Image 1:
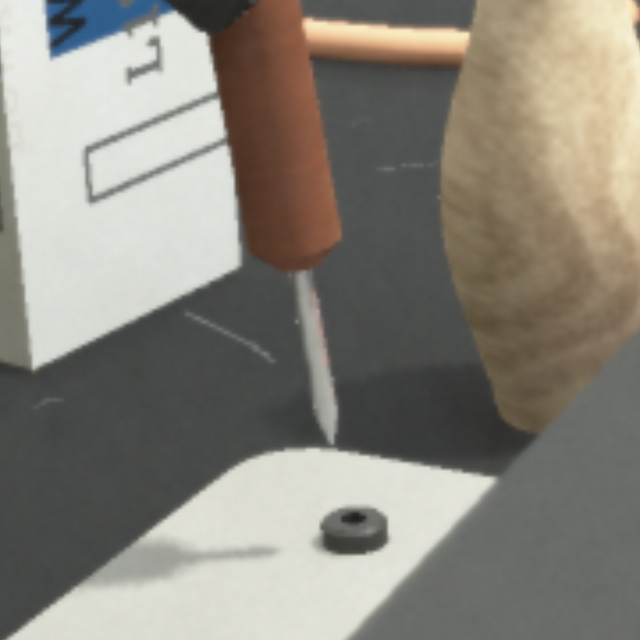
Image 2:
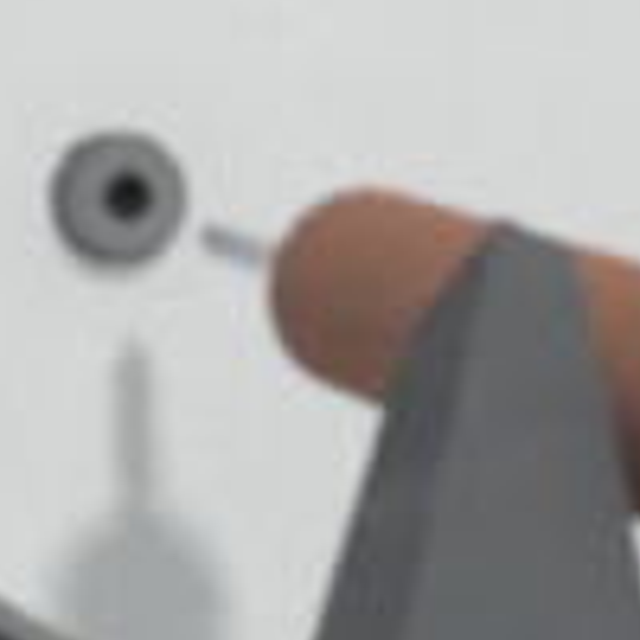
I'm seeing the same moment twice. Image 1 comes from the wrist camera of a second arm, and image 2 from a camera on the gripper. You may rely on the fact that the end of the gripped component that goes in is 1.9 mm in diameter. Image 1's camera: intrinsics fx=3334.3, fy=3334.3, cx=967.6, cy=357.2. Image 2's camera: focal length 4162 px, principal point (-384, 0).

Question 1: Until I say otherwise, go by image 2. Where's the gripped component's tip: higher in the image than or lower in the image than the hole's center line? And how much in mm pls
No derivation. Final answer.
1.4 mm lower

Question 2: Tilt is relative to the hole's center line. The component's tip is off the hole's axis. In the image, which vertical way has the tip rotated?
Up

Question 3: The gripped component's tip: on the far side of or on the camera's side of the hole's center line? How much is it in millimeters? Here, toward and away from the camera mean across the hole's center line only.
0.5 mm to the far side

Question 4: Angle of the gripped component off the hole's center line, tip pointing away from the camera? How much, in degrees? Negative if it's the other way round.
1
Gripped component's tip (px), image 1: (332, 444)
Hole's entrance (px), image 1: (353, 518)
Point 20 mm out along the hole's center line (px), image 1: (340, 301)
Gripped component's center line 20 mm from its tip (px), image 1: (291, 222)
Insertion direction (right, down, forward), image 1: [-0.02, 0.92, 0.40]
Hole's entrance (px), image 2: (128, 196)
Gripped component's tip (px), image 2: (201, 231)
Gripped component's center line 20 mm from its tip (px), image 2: (383, 296)
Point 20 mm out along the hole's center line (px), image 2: (306, 198)
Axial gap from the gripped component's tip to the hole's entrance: 7.3 mm
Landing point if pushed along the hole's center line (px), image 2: (140, 229)
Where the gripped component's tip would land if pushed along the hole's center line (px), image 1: (337, 522)
